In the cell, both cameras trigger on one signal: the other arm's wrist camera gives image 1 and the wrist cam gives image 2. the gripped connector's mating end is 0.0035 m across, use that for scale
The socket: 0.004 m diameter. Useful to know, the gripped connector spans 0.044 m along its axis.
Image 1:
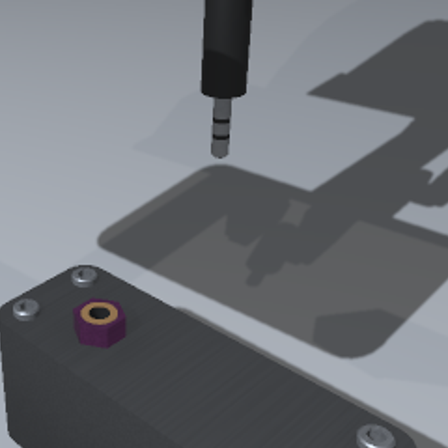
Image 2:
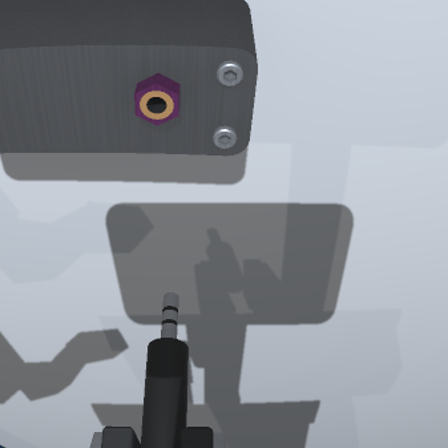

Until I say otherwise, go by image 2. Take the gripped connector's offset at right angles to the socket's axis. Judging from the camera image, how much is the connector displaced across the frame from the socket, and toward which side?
7.3 mm toward the right
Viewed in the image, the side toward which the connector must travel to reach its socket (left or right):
Left
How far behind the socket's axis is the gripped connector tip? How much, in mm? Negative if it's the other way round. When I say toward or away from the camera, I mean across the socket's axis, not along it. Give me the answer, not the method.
38.2
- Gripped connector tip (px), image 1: (219, 155)
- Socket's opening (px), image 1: (99, 313)
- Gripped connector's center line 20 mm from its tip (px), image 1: (225, 61)
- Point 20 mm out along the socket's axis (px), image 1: (97, 218)
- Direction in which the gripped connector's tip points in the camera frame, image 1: [0.06, 0.89, 0.45]
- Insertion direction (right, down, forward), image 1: [0.06, 0.89, 0.45]
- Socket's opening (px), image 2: (156, 105)
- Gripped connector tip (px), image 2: (171, 295)
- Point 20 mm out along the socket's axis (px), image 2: (146, 168)
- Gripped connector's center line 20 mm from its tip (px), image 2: (166, 373)
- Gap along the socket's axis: 17.3 mm
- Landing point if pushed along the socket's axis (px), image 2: (175, 239)
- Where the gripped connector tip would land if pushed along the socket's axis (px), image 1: (215, 229)
